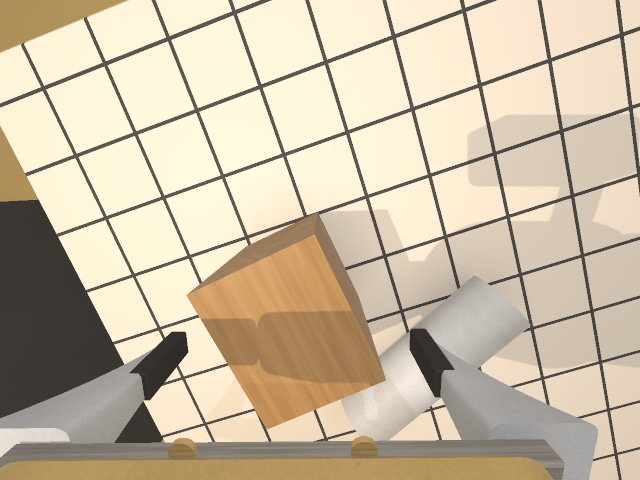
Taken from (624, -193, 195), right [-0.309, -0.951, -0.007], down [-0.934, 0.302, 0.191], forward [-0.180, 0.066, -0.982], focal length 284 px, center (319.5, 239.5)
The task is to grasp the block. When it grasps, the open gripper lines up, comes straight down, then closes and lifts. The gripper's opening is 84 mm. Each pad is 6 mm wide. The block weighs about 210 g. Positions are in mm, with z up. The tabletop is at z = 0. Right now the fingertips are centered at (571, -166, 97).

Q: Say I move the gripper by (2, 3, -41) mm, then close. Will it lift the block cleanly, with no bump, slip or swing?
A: Yes.

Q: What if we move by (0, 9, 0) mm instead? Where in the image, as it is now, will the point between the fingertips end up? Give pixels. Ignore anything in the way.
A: (276, 347)

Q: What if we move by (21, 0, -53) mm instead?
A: (293, 255)

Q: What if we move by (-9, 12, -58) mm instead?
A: (291, 305)

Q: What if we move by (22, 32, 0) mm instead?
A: (198, 314)

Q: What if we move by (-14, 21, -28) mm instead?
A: (271, 347)

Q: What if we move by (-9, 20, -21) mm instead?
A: (266, 344)

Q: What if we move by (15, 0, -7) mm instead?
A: (287, 297)
